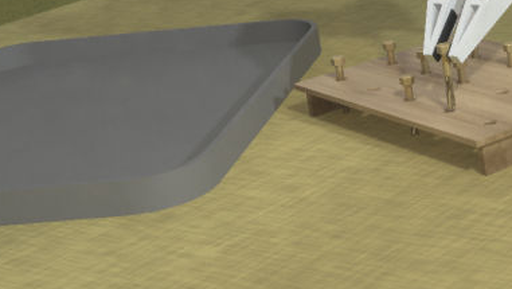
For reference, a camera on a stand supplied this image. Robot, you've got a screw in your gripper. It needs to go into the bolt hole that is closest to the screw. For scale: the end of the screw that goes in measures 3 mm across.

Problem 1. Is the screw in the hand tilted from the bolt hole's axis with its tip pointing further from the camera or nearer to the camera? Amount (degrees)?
0 deg
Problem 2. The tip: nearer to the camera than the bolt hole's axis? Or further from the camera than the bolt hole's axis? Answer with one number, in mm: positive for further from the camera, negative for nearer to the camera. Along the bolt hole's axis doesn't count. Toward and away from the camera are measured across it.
-1.1
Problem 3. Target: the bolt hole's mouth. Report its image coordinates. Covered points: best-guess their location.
(448,110)
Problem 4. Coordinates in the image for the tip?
(451,106)
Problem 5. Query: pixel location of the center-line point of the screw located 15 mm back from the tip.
(446,65)
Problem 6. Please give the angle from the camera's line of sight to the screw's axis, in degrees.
73
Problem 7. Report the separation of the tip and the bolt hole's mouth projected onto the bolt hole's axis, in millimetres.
1.4
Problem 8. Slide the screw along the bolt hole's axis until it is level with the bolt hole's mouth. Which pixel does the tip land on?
(452,110)
